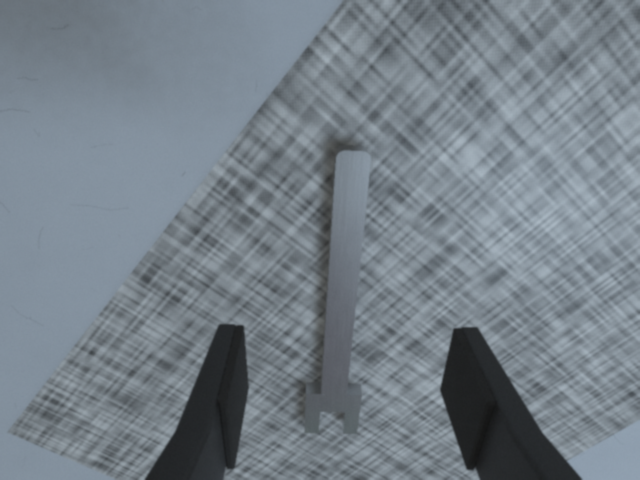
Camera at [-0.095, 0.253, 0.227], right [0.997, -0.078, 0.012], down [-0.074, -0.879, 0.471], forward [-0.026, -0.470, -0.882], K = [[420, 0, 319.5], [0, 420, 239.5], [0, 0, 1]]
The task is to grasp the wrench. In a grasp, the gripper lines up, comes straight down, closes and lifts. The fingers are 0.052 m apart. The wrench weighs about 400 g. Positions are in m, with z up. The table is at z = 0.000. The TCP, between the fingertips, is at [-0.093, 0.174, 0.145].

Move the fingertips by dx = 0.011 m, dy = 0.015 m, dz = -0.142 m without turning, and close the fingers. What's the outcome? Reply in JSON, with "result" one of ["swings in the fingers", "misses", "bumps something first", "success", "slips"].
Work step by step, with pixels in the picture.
Open fingertips: [299, 146] and [395, 148]
Their height above the table: 0.003 m
Way in: clear.
The fingers overlap it by 0.008 m from their tips.
Width at the pads: 0.017 m
Once gripped, the pads press on it head-on.
Weight: about 400 g
Center of mass: [338, 326], 0.118 m horizontally from the middle of where it's gripped
That's more twist than the pads can resist.
Answer: {"result": "swings in the fingers"}
